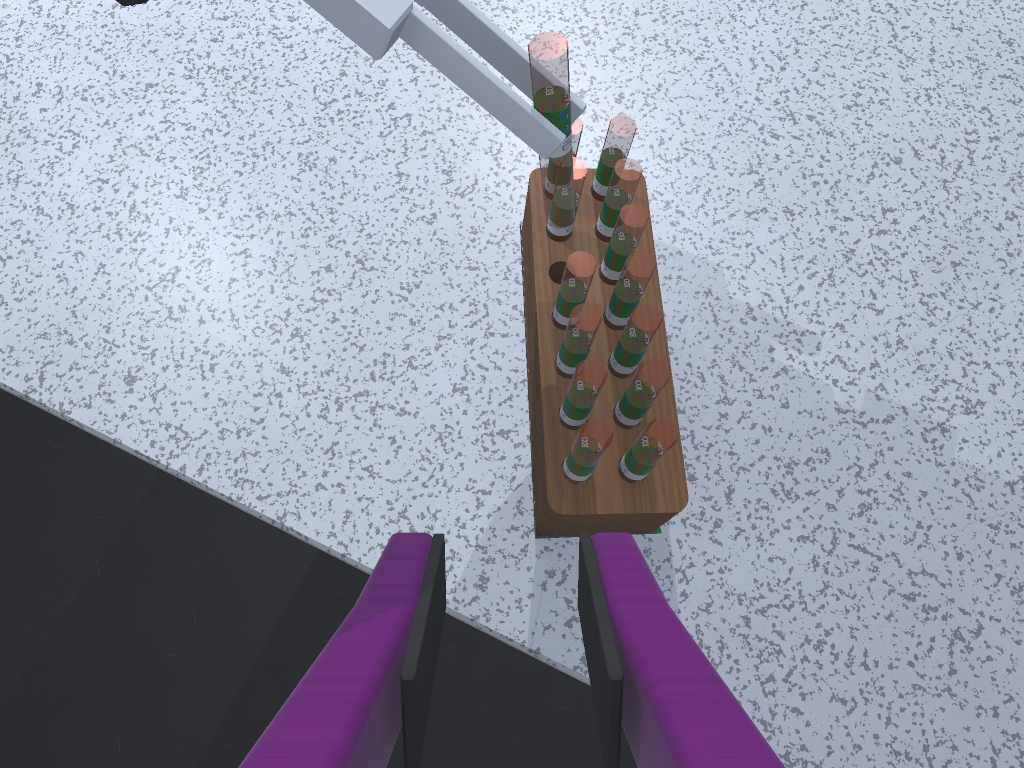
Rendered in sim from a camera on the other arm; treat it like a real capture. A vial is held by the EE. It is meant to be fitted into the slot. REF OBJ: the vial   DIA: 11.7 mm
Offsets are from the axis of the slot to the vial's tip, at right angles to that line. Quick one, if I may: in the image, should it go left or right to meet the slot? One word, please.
right
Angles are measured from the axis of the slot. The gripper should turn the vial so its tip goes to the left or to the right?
So the tip goes to the left.
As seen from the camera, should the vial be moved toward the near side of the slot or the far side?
far
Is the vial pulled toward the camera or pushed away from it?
pulled
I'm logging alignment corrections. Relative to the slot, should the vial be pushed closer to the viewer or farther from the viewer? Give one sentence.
It should be pushed farther from the viewer.
